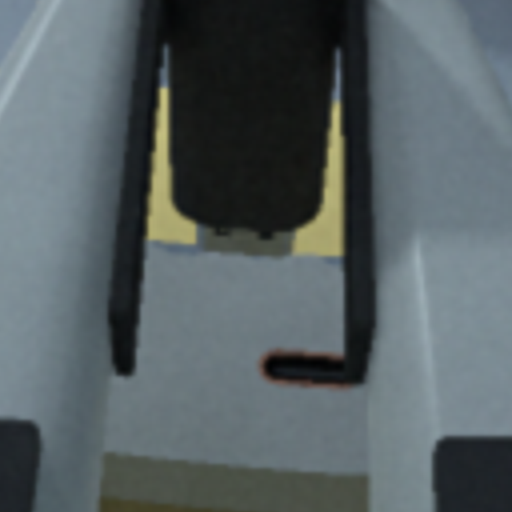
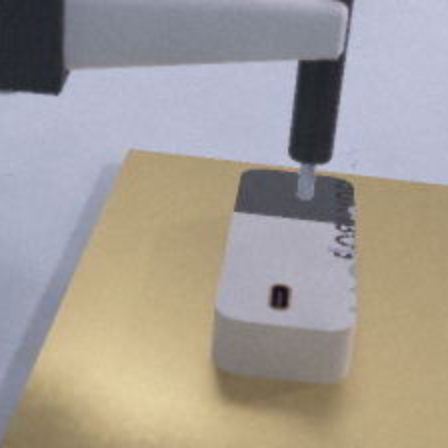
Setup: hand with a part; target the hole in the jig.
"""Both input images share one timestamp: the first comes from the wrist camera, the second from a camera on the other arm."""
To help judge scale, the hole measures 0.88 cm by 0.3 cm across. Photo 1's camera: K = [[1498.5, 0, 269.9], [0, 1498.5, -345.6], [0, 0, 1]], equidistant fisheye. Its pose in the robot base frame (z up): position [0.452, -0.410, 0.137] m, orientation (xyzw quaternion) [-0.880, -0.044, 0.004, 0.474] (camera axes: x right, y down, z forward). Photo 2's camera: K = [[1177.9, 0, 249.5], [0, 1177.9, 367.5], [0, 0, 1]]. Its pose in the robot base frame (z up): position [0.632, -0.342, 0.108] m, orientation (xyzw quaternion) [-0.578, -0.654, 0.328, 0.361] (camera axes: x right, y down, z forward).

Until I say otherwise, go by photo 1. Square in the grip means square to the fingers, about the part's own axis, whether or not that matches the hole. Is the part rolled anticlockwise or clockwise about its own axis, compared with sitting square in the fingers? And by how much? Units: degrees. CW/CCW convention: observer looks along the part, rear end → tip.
3° clockwise

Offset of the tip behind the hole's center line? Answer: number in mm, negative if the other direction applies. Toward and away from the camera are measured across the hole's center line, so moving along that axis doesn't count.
+2.2

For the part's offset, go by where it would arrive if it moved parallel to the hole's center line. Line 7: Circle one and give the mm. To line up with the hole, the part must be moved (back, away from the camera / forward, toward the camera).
Forward, toward the camera, 2.2 mm

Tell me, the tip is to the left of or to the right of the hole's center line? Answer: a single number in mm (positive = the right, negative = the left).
-6.5

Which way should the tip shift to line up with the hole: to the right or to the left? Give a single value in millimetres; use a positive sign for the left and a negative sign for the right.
-6.5
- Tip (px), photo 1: (244, 244)
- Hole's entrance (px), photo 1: (310, 369)
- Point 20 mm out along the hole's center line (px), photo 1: (324, 251)
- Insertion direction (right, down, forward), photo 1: [-0.03, 0.83, 0.55]
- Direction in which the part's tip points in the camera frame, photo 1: [-0.03, 0.83, 0.55]
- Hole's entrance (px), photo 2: (279, 297)
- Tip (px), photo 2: (305, 190)
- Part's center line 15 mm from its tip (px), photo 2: (315, 104)
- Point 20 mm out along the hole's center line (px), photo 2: (293, 188)
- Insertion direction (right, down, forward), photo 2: [-0.09, 0.85, 0.52]
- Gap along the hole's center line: 17.1 mm
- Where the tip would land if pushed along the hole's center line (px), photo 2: (293, 280)
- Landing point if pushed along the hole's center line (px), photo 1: (240, 344)

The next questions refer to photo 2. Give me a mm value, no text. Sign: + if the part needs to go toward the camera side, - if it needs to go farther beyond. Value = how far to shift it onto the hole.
6.6

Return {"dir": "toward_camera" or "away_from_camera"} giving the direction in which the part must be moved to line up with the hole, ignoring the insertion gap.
{"dir": "toward_camera"}
